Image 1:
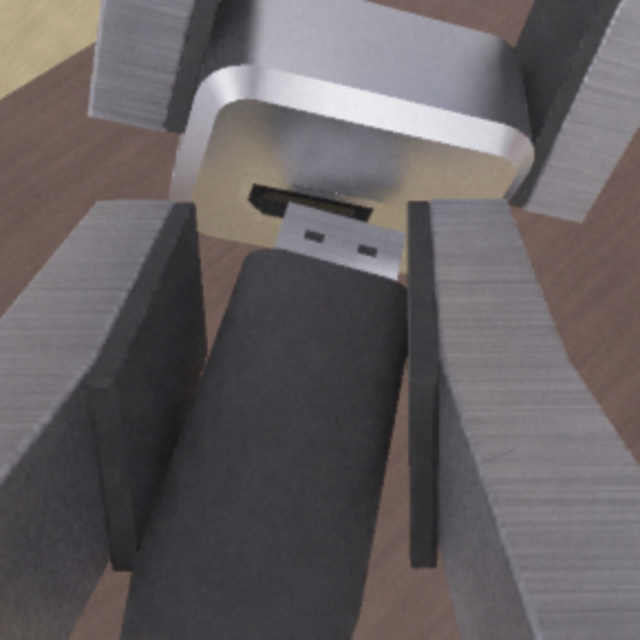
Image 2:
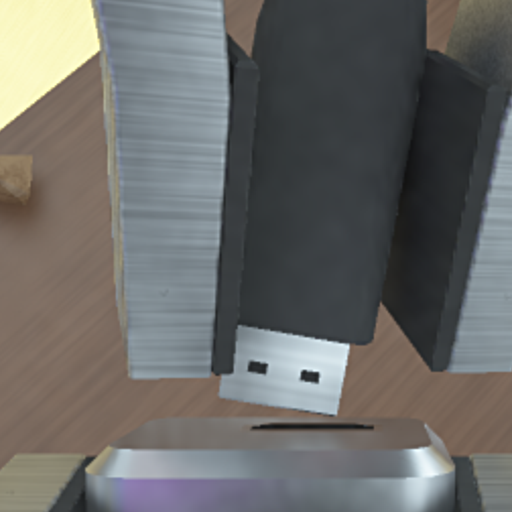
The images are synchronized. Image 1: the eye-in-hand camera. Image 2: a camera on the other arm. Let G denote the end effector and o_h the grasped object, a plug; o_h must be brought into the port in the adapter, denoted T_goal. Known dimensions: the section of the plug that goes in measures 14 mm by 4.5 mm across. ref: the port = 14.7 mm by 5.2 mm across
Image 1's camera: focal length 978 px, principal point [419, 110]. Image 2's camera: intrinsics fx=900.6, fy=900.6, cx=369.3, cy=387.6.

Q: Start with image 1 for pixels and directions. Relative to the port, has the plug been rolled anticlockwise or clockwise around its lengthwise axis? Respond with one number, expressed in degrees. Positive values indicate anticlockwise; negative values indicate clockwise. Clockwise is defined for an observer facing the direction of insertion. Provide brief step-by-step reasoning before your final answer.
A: Across its leading end, its midline runs from [286, 213] to [402, 244]
Matched to the port, that would run from [288, 208] to [400, 248]
So it's rolled about 7° anticlockwise
Answer: +7
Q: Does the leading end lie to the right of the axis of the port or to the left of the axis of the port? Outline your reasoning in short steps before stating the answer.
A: Leading end at [344, 228], port at [309, 209]
Gap along the axis ≈ 2.9 mm
Pushed straight in, it lands at [345, 209]
Its miss has a component of 36.4 px to the right
Scale that way ≈ 8.42 px/mm
Offset = 36.4 / 8.42 = 4.3 mm
Answer: Right
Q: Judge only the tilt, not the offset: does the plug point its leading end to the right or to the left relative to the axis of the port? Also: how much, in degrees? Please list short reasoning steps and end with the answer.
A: Leading end at [344, 228]
30 mm back along its center line: [281, 461]
If it were straight, that would be at [336, 476]
The difference has a component of 55.6 px to the left
At about 10.6 px/mm, that's 55.6 / 10.6 = 5.2 mm
Its back end leans asin(5.2 / 30) = 10° that way, so its leading end points to the right
Answer: 10° right
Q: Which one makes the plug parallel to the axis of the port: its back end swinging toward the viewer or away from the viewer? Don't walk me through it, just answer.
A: Away
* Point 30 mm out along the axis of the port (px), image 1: [292, 448]
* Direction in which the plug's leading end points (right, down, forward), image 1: [0.14, -0.64, 0.76]
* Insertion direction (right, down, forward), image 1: [-0.03, -0.70, 0.71]
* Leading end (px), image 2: [277, 404]
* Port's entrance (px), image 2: [312, 427]
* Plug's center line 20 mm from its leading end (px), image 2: [306, 238]
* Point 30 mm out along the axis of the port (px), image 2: [311, 175]
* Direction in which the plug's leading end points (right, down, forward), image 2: [-0.18, 0.98, 0.12]
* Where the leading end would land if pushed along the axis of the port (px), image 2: [277, 428]
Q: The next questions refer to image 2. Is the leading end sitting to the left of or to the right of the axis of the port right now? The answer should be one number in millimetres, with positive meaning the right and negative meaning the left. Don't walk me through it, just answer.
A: -4.2
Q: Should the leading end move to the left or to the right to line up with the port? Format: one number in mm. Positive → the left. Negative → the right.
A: -4.2
